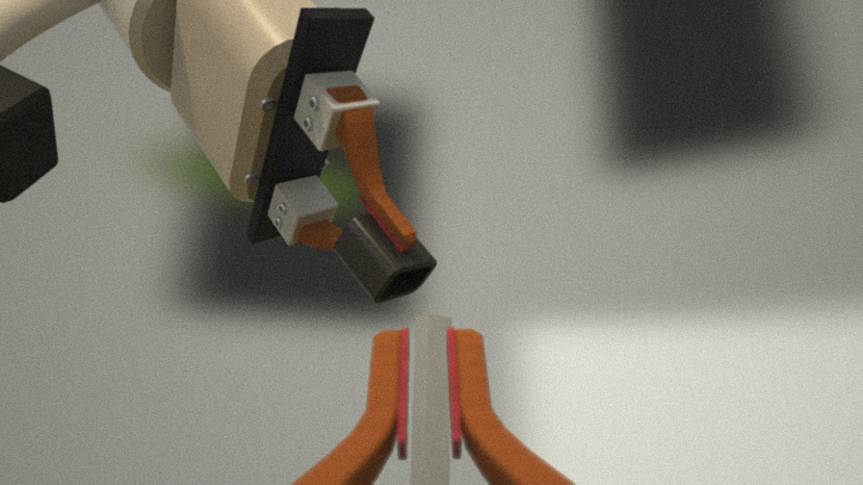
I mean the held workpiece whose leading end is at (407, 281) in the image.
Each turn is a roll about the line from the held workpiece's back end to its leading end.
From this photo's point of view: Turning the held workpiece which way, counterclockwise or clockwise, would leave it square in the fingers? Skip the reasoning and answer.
Counterclockwise
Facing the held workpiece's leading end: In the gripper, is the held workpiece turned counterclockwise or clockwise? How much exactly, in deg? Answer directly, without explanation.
Clockwise, 14°
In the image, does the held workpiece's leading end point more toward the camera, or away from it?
Toward
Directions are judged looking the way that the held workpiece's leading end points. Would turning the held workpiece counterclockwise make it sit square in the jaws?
No
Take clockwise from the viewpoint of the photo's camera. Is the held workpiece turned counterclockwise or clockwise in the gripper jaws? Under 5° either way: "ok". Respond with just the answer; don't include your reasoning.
Clockwise
